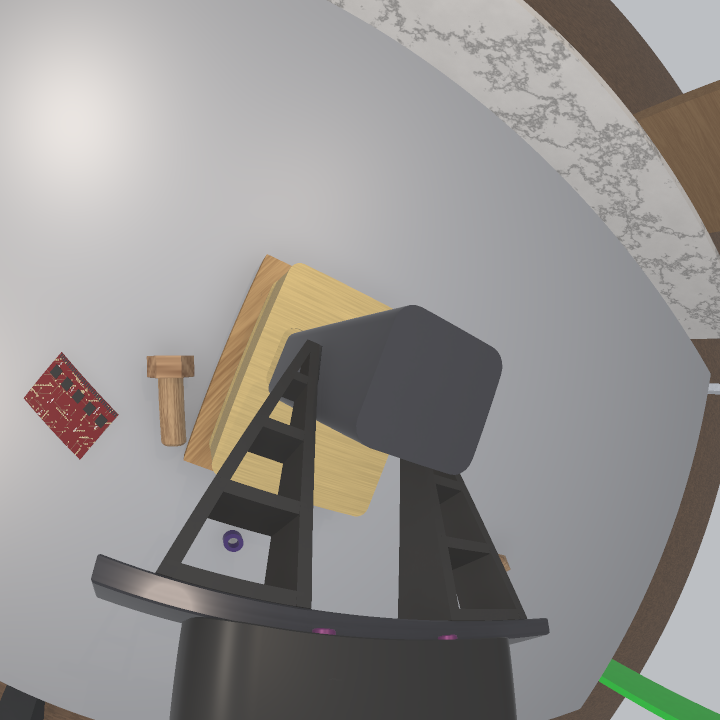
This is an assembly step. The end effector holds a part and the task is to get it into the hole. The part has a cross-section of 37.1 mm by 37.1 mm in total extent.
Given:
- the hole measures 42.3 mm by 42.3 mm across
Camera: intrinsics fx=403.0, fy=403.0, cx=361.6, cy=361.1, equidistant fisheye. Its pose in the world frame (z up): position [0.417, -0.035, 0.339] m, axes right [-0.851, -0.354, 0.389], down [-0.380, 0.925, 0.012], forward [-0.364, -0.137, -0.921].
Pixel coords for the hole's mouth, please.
[304, 366]
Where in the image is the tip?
[309, 374]
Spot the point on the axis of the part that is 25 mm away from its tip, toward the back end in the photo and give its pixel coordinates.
[322, 376]
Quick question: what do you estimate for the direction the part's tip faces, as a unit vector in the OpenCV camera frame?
[-0.39, -0.01, 0.92]
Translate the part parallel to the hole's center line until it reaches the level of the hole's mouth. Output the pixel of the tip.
[291, 371]
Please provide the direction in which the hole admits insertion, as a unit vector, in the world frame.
[0.00, 0.00, -1.00]
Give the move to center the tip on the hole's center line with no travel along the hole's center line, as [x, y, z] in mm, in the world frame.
[-6.6, -6.1, 0.0]
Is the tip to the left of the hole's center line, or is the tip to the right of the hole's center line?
left
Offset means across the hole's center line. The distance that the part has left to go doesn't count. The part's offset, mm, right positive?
-8 mm
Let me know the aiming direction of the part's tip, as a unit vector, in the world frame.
[0.00, 0.00, -1.00]
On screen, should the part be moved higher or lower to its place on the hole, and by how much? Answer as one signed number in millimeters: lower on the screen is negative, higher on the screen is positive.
+3 mm
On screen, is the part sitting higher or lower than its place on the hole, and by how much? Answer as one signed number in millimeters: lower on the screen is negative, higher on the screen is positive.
-3 mm
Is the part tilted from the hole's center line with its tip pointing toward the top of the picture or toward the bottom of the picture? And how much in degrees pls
0 deg
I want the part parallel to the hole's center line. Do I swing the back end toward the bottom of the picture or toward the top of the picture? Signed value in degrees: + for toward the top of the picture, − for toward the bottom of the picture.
0
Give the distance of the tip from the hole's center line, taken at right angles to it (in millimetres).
9
